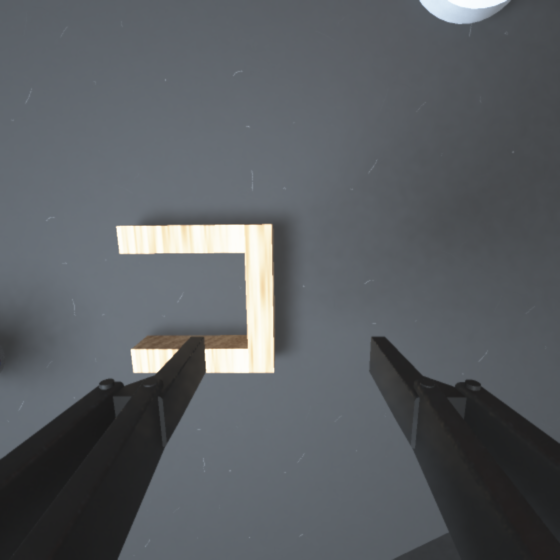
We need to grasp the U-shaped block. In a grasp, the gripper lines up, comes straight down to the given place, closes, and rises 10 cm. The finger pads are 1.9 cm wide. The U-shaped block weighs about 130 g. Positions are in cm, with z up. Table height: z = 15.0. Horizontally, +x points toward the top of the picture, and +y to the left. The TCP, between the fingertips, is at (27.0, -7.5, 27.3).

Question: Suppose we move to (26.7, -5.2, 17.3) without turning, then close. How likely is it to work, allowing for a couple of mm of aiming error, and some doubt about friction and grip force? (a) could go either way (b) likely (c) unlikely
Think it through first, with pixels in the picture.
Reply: Open fingertips: (209, 304) and (308, 304)
Their height above the table: 2.3 cm
Way in: clear.
The fingers overlap it by 0.8 cm from their tips.
Width at the pads: 2.0 cm
Once gripped, the pads press on it head-on.
Weight: about 130 g
Center of mass: (218, 297), 3.8 cm horizontally from the middle of where it's gripped
The pads can hold that.
Answer: b

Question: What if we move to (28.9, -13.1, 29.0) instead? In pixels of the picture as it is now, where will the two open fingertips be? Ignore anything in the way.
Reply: (320, 332) and (513, 331)

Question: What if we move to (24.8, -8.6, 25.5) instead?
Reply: (234, 375) and (378, 375)

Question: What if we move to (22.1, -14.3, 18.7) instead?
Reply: (319, 364) and (421, 364)
